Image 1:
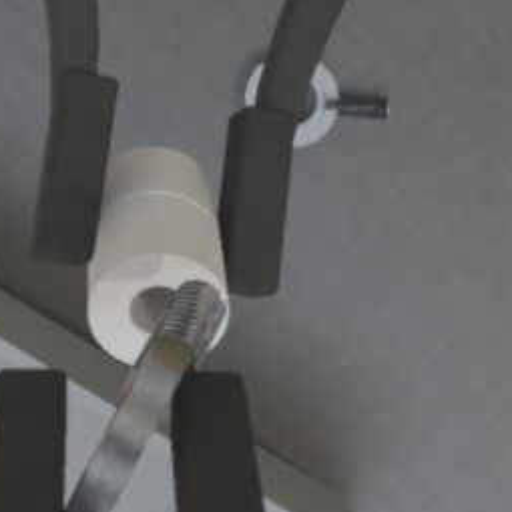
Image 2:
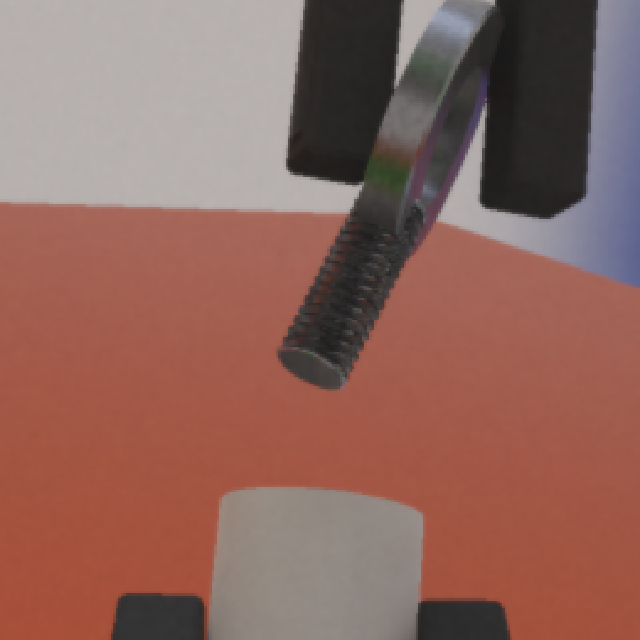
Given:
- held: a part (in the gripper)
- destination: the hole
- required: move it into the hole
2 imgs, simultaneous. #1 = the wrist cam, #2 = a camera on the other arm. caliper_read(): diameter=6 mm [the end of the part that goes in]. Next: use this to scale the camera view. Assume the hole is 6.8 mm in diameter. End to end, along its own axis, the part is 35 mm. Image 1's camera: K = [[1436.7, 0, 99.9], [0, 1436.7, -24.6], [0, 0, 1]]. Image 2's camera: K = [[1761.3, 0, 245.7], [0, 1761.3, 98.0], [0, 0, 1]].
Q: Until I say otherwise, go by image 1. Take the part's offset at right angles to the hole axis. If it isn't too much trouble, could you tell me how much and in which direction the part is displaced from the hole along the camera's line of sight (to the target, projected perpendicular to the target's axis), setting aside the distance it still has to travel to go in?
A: 7.7 mm toward the camera
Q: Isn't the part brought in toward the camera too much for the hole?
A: Yes
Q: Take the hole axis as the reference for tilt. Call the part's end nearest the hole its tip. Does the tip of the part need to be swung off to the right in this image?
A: No.
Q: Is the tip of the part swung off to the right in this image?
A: Yes.
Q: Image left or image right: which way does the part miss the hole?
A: Image right
